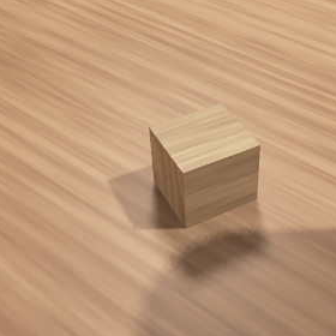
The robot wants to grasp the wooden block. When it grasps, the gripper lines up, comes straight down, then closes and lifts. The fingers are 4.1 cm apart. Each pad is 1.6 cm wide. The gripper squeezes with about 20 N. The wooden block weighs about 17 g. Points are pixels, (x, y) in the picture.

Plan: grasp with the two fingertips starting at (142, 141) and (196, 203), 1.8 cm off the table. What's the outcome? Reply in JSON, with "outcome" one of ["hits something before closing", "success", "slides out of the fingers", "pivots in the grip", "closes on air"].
{"outcome": "success"}
